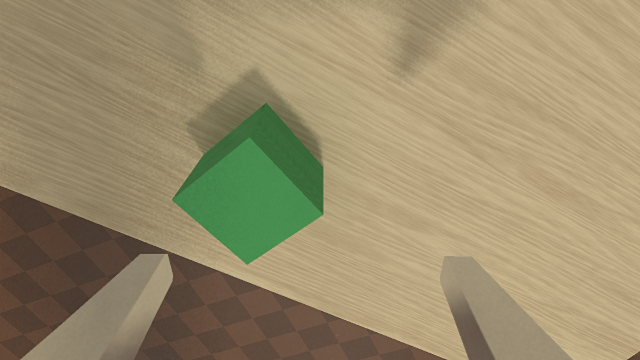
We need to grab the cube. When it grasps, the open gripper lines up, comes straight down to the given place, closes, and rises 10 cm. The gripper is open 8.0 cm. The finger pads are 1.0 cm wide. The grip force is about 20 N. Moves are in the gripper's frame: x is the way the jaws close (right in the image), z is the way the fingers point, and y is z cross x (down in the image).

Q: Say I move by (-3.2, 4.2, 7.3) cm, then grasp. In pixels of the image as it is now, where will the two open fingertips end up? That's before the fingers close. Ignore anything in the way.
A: (177, 231) and (329, 232)

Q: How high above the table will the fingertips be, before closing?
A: 2.5 cm

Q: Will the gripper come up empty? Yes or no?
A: Yes

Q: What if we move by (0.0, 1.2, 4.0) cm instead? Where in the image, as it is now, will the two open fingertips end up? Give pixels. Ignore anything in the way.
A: (212, 220) and (409, 221)

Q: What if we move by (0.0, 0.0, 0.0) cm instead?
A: (170, 265) and (441, 267)

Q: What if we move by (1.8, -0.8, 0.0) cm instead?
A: (227, 244) and (509, 246)

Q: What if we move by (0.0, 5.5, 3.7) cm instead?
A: (224, 302) and (399, 303)

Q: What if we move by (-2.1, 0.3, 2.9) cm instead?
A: (144, 217) and (359, 218)

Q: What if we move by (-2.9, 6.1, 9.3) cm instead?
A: (200, 236) and (332, 237)

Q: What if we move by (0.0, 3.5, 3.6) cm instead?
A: (217, 270) and (404, 271)

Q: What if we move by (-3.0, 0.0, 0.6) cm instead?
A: (80, 250) and (337, 252)
